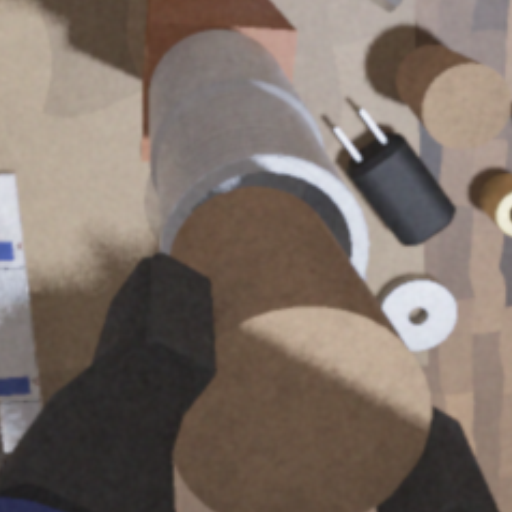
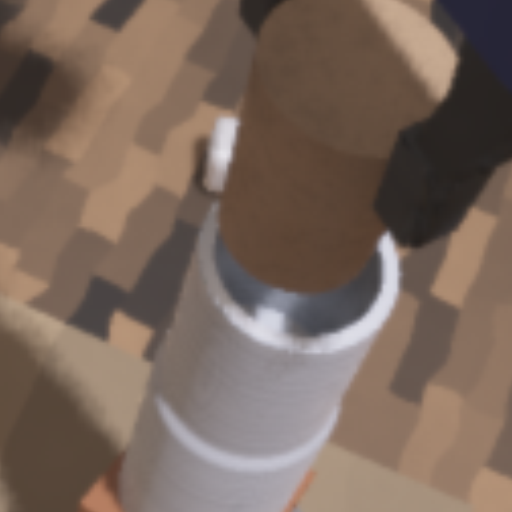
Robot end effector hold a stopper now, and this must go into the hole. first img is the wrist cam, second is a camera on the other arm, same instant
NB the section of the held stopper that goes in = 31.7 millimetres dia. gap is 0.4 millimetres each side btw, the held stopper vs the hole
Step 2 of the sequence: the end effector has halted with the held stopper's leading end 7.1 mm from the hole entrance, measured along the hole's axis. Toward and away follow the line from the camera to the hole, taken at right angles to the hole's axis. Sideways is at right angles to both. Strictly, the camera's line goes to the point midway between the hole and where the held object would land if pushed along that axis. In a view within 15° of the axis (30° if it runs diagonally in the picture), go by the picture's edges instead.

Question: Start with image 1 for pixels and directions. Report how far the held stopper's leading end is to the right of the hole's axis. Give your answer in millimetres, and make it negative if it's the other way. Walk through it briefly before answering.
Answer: Leading end at (251, 263), hole at (264, 254)
Gap along the axis ≈ 7.1 mm
Pushed straight in, it lands at (247, 246)
Its miss has a component of 14.9 px to the left
Scale that way ≈ 5.47 px/mm
Offset = 14.9 / 5.47 = 2.7 mm
Answer: -2.7

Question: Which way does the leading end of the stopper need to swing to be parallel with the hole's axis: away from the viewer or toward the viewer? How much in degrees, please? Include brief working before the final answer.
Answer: Leading end at (251, 263)
30 mm back along its center line: (280, 358)
If it were straight, that would be at (275, 356)
The difference has a component of 3.4 px away from the viewer
At about 6.13 px/mm, that's 3.4 / 6.13 = 0.6 mm
Its tail end leans asin(0.6 / 30) = 1° that way, so its leading end points toward the viewer
Answer: 1 degree away

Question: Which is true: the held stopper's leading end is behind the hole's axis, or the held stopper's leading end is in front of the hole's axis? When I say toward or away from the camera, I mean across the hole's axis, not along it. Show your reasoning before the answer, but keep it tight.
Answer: Image 1: leading end at (251, 263), hole at (264, 254)
Image 2: leading end at (296, 223), hole at (300, 259)
Let g be the gap along the axis, d the offset away from image 1's camera, and s the offset to the right in image 1
s ≈ -2.7 mm
In image 1 it looks 0.9 mm out along the axis: 0.44 g + 0.9 d + 0.02 s = 0.9
In image 2 it looks 5.7 mm out along the axis: 0.57 g - 0.81 d + 0.11 s = 5.7
Solving: g = 7.1 mm, d = -2.4 mm
Answer: in front

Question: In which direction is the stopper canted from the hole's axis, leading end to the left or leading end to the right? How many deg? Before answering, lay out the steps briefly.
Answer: Leading end at (251, 263)
30 mm back along its center line: (280, 358)
If it were straight, that would be at (275, 356)
The difference has a component of 4.0 px to the right
At about 7.01 px/mm, that's 4.0 / 7.01 = 0.6 mm
Its tail end leans asin(0.6 / 30) = 1° that way, so its leading end points to the left
Answer: 1 degree left
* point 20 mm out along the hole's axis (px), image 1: (280, 307)
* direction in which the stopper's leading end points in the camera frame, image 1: [-0.06, -0.29, 0.96]
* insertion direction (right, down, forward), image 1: [-0.04, -0.28, 0.96]
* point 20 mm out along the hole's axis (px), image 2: (325, 197)
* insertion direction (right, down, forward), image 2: [-0.01, 0.59, 0.81]
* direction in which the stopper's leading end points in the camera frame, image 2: [-0.02, 0.57, 0.82]
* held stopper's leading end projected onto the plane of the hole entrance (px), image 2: (288, 244)
